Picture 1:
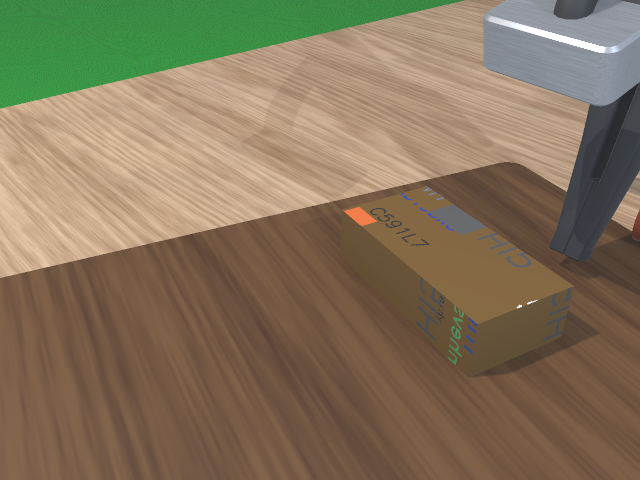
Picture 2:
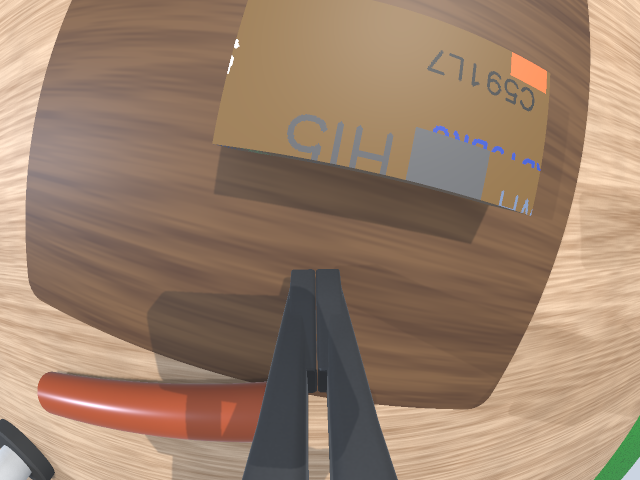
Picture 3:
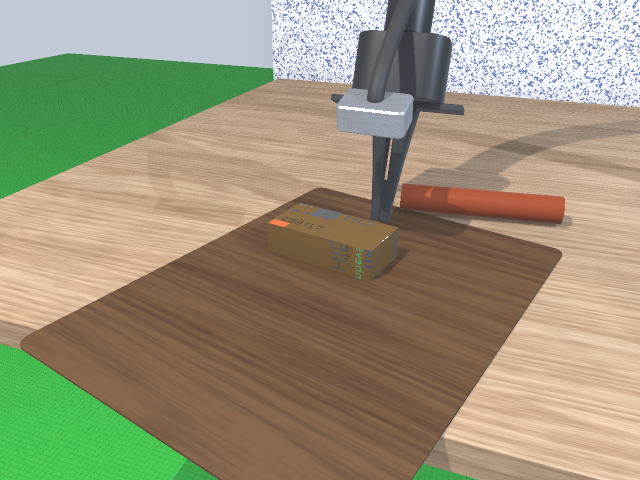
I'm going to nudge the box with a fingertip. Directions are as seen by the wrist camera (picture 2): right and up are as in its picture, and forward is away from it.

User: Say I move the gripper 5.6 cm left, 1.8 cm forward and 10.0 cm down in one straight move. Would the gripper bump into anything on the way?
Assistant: Yes
